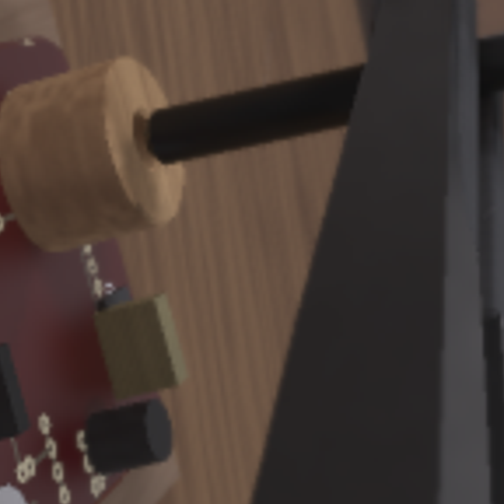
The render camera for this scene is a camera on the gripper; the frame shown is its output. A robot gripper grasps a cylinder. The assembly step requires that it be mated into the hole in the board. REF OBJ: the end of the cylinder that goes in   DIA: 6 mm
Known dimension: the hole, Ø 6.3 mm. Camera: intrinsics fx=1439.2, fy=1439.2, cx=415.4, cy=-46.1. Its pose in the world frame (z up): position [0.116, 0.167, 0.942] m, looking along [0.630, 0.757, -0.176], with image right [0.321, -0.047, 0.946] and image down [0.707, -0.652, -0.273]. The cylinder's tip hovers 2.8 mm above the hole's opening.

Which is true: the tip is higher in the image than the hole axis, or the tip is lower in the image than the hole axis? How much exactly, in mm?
lower, 0.1 mm
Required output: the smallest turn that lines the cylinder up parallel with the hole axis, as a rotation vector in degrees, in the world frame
[-2, -2, 0]
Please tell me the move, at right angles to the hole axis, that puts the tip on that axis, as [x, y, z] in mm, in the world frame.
[3.8, 4.1, 0.0]
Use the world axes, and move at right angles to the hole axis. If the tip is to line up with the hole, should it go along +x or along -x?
+x
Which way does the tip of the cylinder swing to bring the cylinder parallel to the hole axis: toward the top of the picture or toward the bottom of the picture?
down
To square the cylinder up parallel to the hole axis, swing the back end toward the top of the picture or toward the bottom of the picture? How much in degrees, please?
up, 2.8 deg
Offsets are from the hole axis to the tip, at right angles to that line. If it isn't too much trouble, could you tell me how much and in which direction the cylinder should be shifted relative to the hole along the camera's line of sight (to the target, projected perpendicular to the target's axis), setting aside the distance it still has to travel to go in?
5.6 mm away from the camera
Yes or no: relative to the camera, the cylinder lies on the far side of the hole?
No
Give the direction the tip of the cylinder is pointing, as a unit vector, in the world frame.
[-0.04, 0.03, -1.00]
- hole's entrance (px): (147, 139)
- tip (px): (152, 139)
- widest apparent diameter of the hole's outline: 57 px
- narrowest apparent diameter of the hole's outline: 22 px
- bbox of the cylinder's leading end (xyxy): [144, 120, 159, 157]
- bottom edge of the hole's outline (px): (154, 167)
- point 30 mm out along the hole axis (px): (406, 68)
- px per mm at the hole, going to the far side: 3.5
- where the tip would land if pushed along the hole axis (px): (128, 145)
